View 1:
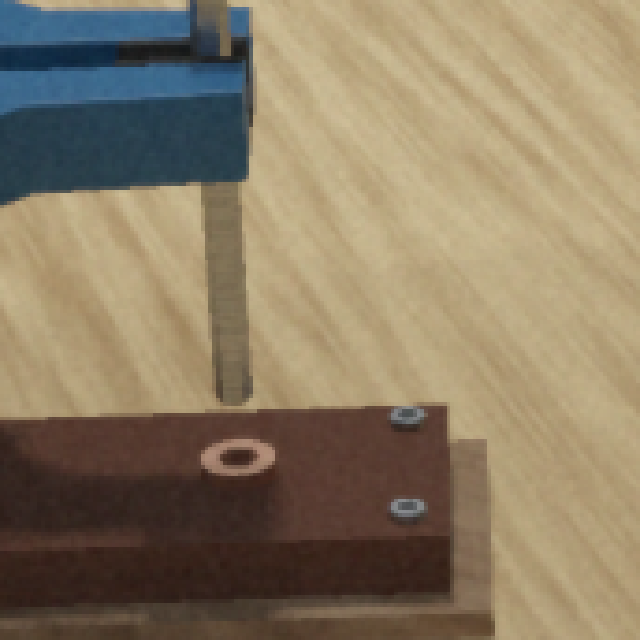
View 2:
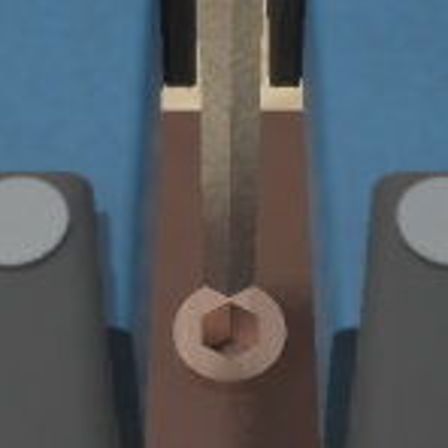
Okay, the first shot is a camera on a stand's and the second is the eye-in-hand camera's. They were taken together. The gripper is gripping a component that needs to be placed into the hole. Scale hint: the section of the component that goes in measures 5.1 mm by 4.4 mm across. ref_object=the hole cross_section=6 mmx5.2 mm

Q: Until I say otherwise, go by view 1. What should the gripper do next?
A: It's lined up and straight, so guide it straight in.
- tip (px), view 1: [234, 398]
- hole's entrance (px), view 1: [238, 457]
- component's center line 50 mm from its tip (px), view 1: [211, 52]
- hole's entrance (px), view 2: [229, 329]
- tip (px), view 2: [229, 274]
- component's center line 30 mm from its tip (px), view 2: [231, 37]
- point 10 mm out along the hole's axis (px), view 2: [229, 266]
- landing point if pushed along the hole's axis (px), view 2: [228, 329]
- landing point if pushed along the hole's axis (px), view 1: [238, 456]
